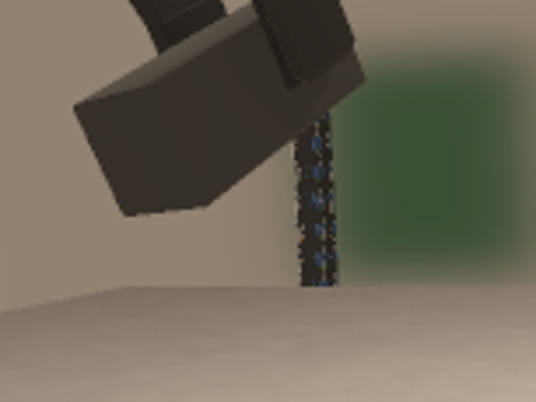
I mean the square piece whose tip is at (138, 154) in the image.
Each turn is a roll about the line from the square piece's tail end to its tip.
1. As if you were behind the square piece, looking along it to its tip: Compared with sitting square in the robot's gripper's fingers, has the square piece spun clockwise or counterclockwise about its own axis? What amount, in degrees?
0 degrees

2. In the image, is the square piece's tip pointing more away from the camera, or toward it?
toward

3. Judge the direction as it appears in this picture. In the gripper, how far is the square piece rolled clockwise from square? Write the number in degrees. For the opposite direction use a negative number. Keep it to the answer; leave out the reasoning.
0
